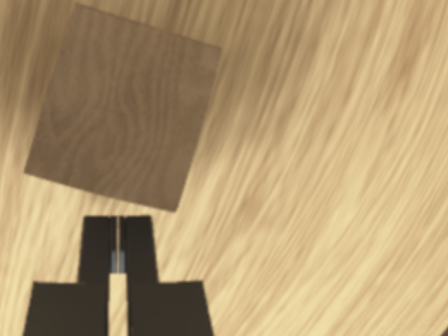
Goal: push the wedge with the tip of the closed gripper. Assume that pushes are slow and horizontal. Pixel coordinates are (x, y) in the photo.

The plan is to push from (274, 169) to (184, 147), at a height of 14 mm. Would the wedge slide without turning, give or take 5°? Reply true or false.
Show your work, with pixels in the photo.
In the photo, it goes mostly left.
The center of mass is at (119, 122). Projected to the push's height, it's at (119, 130).
The push's line passes through the center of mass.
Pushing left, through the center of mass, slides it with almost no turn.
Answer: true
